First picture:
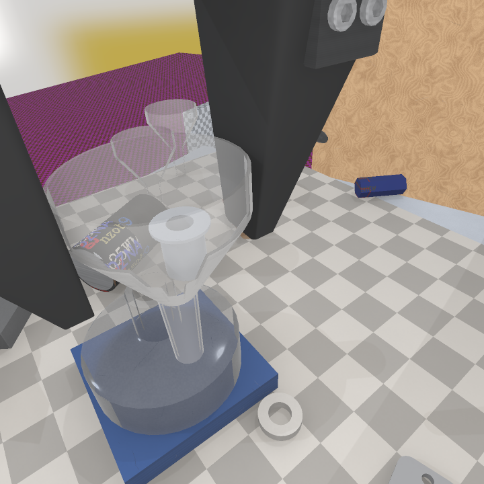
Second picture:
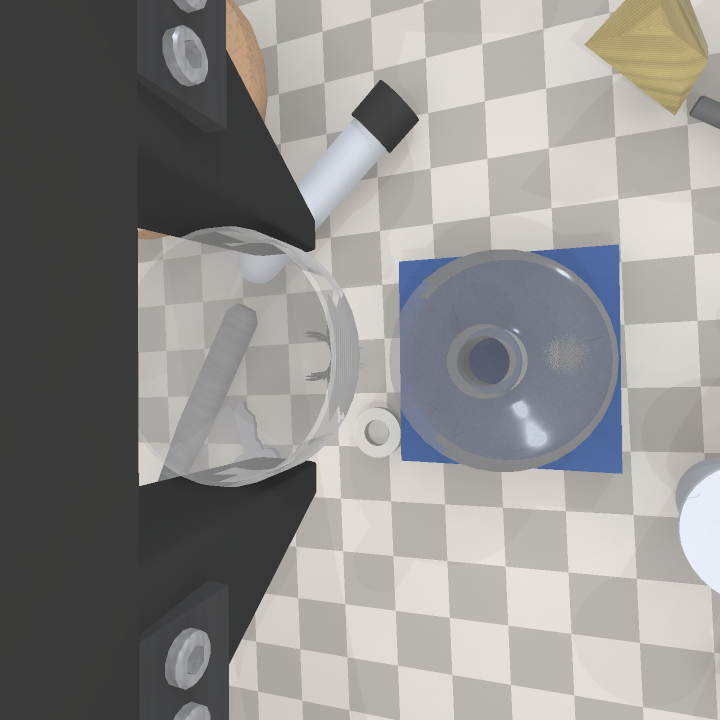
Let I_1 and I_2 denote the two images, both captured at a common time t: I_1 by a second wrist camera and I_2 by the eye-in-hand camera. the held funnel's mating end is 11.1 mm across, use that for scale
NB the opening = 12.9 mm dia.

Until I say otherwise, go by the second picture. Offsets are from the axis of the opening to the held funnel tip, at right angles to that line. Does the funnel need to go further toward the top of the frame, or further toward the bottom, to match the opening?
Further toward the bottom
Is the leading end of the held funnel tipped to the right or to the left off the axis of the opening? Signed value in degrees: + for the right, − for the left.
0
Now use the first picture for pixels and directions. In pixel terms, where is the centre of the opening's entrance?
[149, 288]
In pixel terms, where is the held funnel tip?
[189, 351]
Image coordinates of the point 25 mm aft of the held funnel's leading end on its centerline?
[177, 294]
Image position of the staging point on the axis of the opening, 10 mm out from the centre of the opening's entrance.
[143, 268]
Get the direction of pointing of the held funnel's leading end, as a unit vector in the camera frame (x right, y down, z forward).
[0.05, 0.80, 0.59]
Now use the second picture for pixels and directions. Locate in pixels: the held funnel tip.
[354, 355]
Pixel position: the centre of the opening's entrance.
[482, 361]
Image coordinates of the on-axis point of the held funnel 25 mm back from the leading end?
[313, 356]
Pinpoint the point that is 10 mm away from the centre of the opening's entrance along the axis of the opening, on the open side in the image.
[476, 362]
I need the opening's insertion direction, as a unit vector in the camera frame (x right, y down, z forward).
[0.36, 0.00, 0.93]
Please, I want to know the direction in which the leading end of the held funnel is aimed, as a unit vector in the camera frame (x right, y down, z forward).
[0.36, 0.00, 0.93]
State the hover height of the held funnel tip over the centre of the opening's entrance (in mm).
0.2
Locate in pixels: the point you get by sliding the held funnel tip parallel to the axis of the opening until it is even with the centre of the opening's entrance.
[354, 355]
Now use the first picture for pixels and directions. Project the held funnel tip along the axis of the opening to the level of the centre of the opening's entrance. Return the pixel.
[189, 351]
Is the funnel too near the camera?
Yes
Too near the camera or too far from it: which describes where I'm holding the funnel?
Too near the camera.
